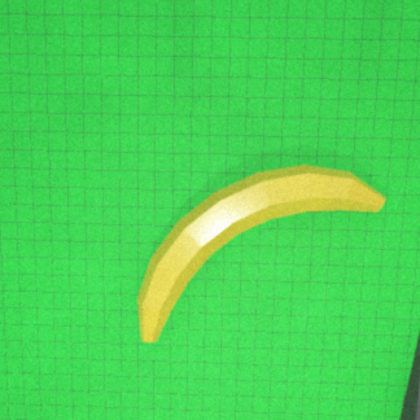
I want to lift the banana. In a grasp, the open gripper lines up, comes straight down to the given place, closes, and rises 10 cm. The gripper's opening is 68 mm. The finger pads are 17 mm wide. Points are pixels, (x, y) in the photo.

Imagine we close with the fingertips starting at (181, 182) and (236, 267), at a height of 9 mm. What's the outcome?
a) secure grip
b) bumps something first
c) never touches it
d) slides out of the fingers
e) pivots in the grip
a
